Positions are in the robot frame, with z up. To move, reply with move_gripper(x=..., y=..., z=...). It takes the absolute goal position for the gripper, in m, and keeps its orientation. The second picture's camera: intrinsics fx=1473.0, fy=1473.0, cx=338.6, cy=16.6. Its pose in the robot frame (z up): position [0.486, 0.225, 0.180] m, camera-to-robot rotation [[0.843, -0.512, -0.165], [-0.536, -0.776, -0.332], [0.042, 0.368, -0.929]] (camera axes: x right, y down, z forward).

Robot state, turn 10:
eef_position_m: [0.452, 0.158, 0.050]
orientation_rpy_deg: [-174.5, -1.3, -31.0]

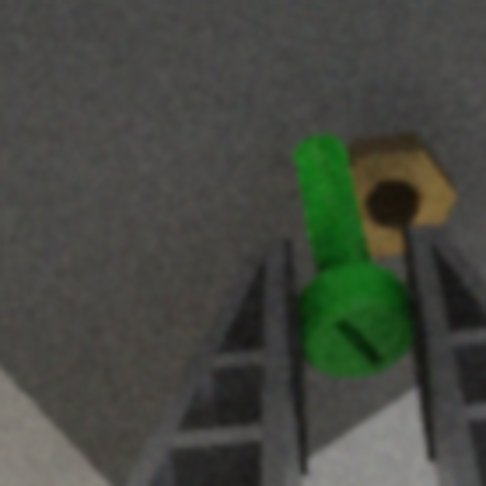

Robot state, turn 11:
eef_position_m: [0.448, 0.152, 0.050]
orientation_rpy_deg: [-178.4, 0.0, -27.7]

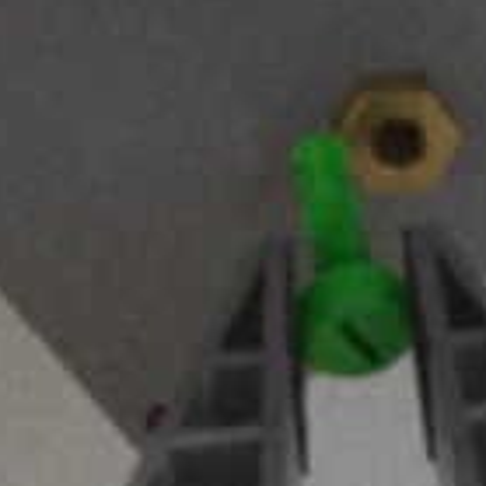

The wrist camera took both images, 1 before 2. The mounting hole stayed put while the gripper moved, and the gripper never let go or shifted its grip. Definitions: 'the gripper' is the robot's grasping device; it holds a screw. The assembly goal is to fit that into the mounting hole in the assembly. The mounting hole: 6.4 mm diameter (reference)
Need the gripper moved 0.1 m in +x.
move_gripper(x=0.548, y=0.152, z=0.050)

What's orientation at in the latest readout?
[-178.4, 0.0, -27.7]

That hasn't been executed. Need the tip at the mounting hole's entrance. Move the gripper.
move_gripper(x=0.456, y=0.148, z=0.049)
